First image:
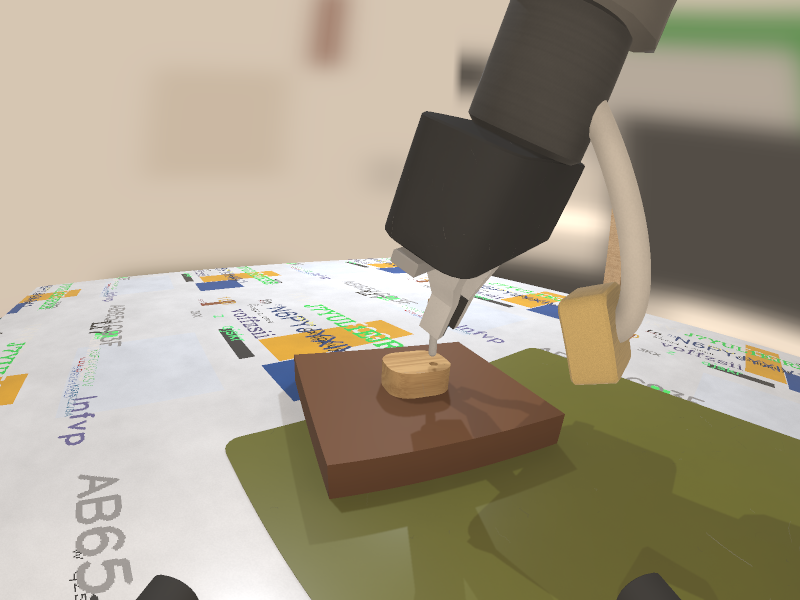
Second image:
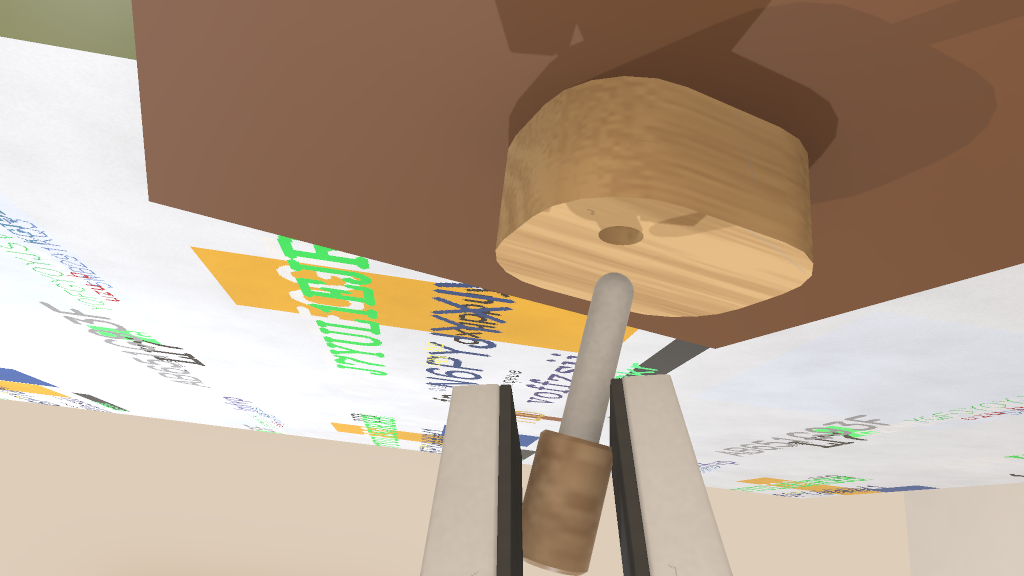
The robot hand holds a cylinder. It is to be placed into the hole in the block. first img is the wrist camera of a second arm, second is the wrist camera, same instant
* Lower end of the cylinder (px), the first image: (432, 356)
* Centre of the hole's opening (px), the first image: (433, 363)
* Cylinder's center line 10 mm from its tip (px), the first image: (433, 339)
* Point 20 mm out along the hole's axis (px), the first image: (436, 331)
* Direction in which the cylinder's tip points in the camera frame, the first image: [-0.05, 1.00, 0.02]
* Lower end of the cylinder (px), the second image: (618, 273)
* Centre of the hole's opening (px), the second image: (620, 235)
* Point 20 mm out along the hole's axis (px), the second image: (611, 400)
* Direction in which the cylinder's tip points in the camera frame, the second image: [0.26, -0.95, 0.18]
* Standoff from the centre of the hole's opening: 4.4 mm
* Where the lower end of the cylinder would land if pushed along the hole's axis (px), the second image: (620, 240)
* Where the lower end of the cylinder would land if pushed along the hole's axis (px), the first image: (431, 363)

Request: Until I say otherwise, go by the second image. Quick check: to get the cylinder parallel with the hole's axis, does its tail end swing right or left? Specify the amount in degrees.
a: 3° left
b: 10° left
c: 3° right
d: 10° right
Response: d

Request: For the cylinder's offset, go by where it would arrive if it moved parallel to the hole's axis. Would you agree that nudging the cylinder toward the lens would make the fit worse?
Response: No

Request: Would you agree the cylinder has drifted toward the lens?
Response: No

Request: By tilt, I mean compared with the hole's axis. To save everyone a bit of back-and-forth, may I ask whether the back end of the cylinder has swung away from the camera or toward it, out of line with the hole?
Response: Away

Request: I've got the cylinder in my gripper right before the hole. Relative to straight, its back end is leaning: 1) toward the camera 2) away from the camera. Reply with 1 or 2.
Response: 2

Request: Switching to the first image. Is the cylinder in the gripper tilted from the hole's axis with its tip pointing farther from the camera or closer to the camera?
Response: Closer

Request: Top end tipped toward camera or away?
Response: away
